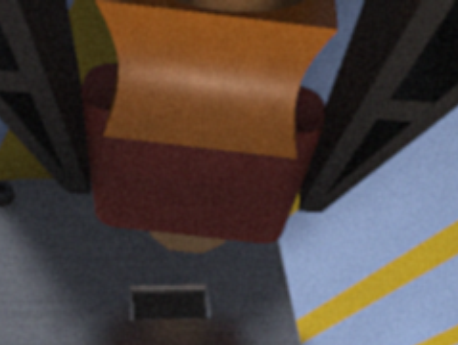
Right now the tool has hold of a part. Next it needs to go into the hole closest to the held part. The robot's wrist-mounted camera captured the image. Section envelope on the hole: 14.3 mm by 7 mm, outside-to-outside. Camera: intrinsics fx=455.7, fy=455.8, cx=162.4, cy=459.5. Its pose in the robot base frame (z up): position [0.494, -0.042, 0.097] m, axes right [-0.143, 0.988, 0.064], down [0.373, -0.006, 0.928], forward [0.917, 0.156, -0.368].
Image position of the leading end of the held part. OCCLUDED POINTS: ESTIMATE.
[186, 246]
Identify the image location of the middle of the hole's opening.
[169, 302]
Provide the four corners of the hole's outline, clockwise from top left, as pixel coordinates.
[132, 288], [204, 286], [208, 315], [133, 317]
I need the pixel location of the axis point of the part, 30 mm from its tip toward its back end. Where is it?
[211, 40]
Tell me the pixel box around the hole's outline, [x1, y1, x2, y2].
[132, 286, 208, 317]
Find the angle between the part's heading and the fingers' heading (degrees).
20 degrees
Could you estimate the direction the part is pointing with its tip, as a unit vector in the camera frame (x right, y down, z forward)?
[-0.06, 0.38, 0.92]
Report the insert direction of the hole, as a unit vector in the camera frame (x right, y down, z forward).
[-0.04, 0.37, 0.93]
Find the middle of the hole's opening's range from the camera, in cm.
9.3 cm
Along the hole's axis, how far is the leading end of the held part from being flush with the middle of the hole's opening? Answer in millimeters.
9 mm
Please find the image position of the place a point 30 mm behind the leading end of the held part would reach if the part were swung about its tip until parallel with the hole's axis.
[207, 41]
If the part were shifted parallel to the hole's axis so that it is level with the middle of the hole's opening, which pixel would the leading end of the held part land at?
[182, 283]
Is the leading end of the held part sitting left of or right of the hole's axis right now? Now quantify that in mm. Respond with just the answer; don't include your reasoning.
right, 2 mm
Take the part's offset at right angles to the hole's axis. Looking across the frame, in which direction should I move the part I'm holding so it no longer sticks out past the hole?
To the left.
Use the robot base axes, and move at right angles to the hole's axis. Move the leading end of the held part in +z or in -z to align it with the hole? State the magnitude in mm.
+z, 5 mm
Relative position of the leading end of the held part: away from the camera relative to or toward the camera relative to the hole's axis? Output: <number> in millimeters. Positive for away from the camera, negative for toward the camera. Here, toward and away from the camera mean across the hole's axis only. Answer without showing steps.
5
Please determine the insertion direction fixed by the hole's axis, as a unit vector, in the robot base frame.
[0.99, 0.10, 0.00]
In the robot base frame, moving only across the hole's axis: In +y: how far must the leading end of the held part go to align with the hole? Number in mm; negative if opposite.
-3
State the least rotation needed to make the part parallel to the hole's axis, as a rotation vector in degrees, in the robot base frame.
[0, 1, 1]
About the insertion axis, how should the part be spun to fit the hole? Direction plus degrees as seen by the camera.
CCW 9°
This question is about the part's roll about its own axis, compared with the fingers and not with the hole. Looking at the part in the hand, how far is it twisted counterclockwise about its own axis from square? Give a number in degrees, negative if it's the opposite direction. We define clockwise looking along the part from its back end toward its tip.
0
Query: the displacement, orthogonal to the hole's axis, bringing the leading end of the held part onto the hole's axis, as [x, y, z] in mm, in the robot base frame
[0.3, -2.8, 4.5]
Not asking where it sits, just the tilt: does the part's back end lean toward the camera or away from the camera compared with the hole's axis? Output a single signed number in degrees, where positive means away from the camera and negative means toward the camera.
1
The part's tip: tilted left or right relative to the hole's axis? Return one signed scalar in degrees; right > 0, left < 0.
-1
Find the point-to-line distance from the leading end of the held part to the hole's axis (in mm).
5 mm
